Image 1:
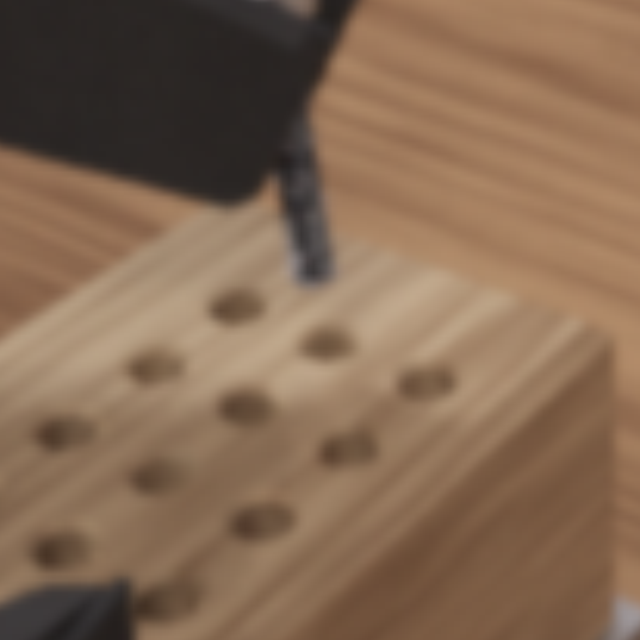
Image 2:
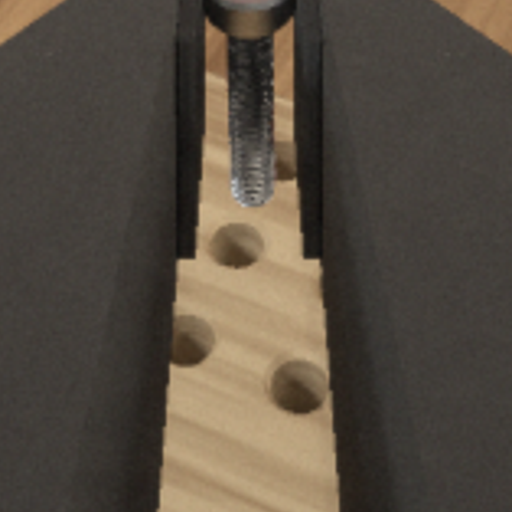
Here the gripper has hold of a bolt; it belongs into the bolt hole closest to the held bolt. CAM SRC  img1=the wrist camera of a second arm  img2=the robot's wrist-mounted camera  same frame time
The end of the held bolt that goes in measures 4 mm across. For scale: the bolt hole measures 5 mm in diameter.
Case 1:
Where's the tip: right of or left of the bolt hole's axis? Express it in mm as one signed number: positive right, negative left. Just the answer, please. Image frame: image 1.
-0.8
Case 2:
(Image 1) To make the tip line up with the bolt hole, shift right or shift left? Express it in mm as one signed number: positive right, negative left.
0.8
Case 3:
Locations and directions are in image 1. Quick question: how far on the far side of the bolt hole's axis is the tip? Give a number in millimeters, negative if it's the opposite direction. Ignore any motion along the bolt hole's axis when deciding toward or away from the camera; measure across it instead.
-1.3
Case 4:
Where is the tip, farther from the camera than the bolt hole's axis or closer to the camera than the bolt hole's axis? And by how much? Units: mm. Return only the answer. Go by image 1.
closer, 1.3 mm
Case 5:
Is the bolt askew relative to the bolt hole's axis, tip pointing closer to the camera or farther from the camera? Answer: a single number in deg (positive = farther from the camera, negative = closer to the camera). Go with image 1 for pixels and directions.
-2
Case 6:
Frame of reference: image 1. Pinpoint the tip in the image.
x=314, y=278
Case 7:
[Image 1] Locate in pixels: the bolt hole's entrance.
x=330, y=342
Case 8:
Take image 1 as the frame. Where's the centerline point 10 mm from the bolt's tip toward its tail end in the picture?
x=297, y=174
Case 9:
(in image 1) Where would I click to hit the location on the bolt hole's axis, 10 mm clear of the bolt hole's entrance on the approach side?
x=320, y=244
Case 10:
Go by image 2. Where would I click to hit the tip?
x=252, y=190
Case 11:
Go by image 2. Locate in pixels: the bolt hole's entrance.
x=237, y=241
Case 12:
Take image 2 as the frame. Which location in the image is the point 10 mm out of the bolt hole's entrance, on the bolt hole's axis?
x=236, y=168
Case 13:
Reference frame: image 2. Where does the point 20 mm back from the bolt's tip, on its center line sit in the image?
x=250, y=39
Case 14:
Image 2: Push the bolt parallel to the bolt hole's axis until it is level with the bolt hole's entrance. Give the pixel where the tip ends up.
x=252, y=244
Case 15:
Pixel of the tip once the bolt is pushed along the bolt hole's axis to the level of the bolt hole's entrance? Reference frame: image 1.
x=322, y=351
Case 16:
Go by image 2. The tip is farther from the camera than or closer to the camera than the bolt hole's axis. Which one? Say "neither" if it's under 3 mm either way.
neither
